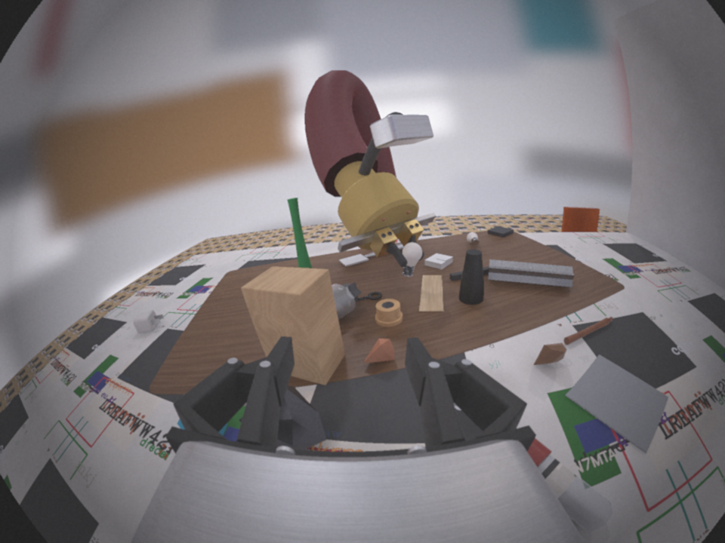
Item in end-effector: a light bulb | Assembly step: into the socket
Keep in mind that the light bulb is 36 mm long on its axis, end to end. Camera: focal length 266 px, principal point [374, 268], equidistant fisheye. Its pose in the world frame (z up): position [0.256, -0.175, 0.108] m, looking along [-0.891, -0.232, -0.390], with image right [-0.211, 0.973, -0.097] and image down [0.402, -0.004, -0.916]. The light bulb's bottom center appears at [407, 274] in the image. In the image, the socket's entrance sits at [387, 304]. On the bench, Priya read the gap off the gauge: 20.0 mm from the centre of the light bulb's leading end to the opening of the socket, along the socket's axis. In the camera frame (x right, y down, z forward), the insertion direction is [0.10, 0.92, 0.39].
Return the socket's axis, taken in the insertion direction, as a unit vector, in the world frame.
[0.00, 0.00, -1.00]

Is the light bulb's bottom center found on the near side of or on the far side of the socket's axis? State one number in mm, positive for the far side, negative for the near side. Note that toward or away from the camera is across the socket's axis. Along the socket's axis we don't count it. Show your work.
Bottom at [407, 274], socket at [387, 304]
Gap along the axis ≈ 20.0 mm
Pushed straight in, it lands at [408, 291]
Its miss has a component of 12.4 px to the far side
Scale that way ≈ 0.46 px/mm
Offset = 12.4 / 0.46 = 27.0 mm
Answer: 27.0

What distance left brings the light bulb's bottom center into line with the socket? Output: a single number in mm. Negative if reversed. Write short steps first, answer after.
Bottom at [407, 274], socket at [387, 304]
Gap along the axis ≈ 20.0 mm
Pushed straight in, it lands at [408, 291]
Its miss has a component of 21.0 px right
Scale that way ≈ 0.94 px/mm
Offset = 21.0 / 0.94 = 22.3 mm
Answer: 22.3

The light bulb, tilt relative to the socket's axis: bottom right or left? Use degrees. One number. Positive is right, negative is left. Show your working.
Bottom at [407, 274]
30 mm back along its center line: [413, 248]
If it were straight, that would be at [405, 248]
The difference has a component of 7.5 px right
At about 0.96 px/mm, that's 7.5 / 0.96 = 7.8 mm
Its upper end leans asin(7.8 / 30) = 15° that way, so its bottom points left
Answer: -15
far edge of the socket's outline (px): [387, 301]
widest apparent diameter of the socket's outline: 13 px
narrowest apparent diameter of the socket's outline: 7 px
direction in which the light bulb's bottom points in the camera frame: [-0.17, 0.94, 0.30]
